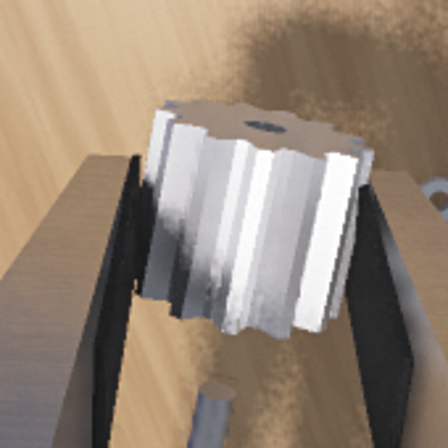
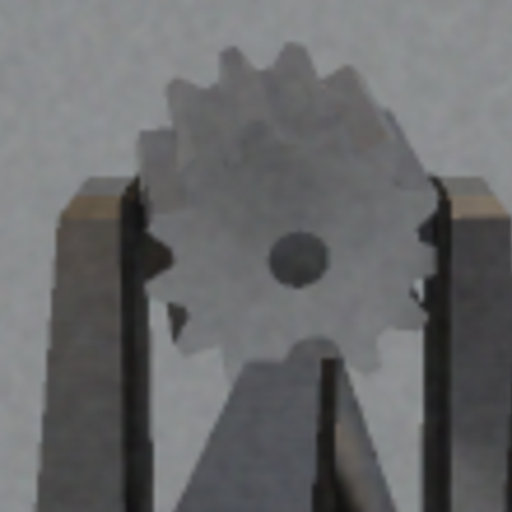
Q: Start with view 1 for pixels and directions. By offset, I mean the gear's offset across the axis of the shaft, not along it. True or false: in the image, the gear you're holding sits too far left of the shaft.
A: True

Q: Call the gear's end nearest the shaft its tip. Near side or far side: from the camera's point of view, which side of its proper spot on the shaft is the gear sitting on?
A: Far side
